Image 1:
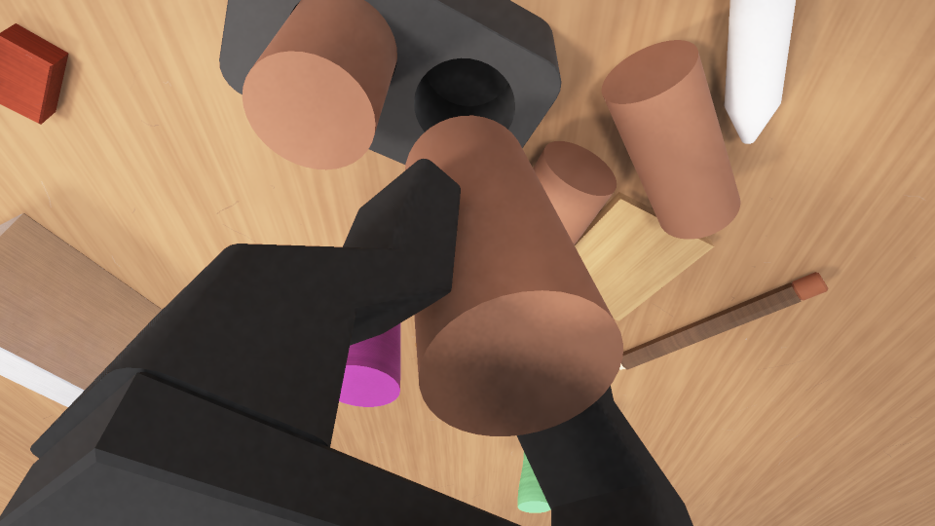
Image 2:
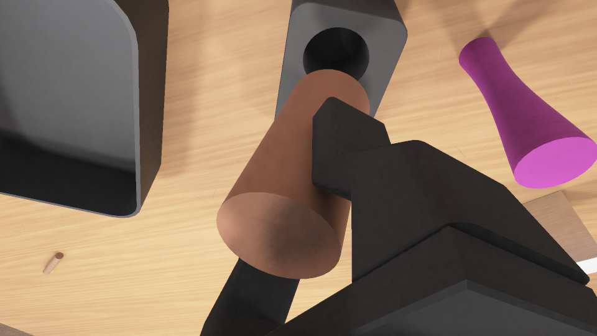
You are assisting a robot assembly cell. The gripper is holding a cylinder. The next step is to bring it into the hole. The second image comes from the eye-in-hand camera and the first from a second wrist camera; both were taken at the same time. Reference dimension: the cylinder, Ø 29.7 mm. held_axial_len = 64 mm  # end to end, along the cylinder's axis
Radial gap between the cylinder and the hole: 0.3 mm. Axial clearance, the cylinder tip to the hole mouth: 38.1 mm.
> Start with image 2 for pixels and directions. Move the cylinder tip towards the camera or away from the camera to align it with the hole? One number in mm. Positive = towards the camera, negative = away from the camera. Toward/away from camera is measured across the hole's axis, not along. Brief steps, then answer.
Image 2: tip at (329, 107), hole at (335, 60)
Image 1: tip at (466, 175), hole at (464, 108)
Let g be the gap along the axis, d the offset away from image 2's camera, and s the offset to the right in image 2
s ≈ -3.7 mm
In image 2 it looks 16.4 mm out along the axis: 0.47 g + 0.88 d + 0.02 s = 16.4
In image 1 it looks 1.9 mm across the axis (right is positive): -1.0 d - 0.08 s = 1.9
Solving: g = 38.1 mm, d = -1.6 mm
=> -1.6
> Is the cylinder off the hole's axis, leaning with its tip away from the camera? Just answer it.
yes
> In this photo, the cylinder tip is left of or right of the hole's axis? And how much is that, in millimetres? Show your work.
Tip at (329, 107), hole at (335, 60)
Gap along the axis ≈ 38.1 mm
Pushed straight in, it lands at (327, 58)
Its miss has a component of 8.2 px left
Scale that way ≈ 2.21 px/mm
Offset = 8.2 / 2.21 = 3.7 mm
=> left, 3.7 mm
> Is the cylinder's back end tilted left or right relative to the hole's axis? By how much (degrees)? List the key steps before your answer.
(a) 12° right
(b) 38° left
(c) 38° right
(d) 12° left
Tip at (329, 107)
50 mm back along its center line: (293, 199)
If it were straight, that would be at (333, 218)
The difference has a component of 38.5 px left
At about 3.77 px/mm, that's 38.5 / 3.77 = 10.2 mm
Its back end leans asin(10.2 / 50) = 12° that way, so its tip points right
=> d
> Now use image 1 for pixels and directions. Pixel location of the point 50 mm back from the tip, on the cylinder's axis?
(504, 309)
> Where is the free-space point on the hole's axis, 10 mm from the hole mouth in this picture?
(462, 126)
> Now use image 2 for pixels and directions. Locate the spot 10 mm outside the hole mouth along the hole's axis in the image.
(336, 71)
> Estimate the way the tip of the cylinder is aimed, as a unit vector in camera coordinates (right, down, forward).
[0.25, -0.62, 0.74]
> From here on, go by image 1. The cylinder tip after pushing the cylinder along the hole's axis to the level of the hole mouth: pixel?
(471, 97)
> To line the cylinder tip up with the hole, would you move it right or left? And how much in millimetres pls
left, 1.9 mm
